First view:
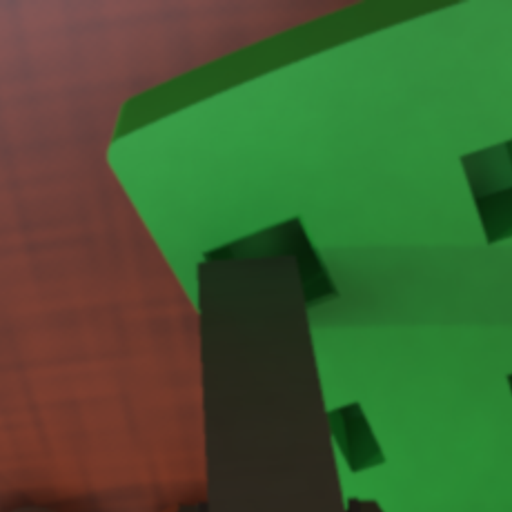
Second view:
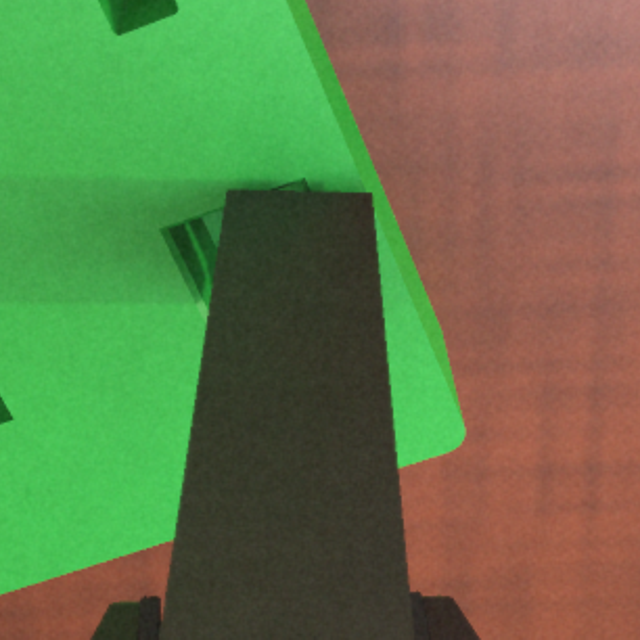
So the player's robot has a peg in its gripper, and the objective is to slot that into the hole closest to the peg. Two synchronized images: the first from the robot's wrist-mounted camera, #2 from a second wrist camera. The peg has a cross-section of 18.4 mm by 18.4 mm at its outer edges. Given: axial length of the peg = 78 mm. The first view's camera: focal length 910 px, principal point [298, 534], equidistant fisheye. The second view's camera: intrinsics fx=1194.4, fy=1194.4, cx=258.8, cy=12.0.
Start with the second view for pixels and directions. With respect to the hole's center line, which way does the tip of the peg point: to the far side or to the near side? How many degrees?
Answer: 1 deg to the far side
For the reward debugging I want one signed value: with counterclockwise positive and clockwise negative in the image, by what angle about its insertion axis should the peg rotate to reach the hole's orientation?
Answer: 22°
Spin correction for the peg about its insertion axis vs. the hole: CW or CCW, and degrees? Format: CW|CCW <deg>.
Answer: CCW 22
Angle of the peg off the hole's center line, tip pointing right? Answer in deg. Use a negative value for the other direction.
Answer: 3
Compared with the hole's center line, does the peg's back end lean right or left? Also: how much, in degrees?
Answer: 3 deg left
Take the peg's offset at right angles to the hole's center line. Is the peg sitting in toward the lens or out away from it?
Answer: in
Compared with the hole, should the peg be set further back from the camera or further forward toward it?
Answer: Further back
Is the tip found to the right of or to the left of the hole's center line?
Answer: right
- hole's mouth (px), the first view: [272, 274]
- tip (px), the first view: [247, 299]
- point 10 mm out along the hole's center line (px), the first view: [274, 302]
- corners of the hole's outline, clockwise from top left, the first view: [207, 254], [298, 218], [334, 294], [248, 327]
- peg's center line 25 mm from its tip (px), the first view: [257, 379]
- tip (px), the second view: [298, 254]
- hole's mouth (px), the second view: [260, 266]
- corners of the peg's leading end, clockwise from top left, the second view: [226, 189], [372, 192], [367, 318], [227, 314]
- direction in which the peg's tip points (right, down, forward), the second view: [0.05, -0.33, 0.94]
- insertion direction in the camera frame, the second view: [0.00, -0.35, 0.94]
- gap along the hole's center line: 2.8 mm
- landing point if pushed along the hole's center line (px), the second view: [297, 243]
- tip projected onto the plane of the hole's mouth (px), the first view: [247, 291]
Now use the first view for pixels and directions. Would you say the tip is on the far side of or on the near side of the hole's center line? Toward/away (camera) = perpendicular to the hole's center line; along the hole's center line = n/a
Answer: far side
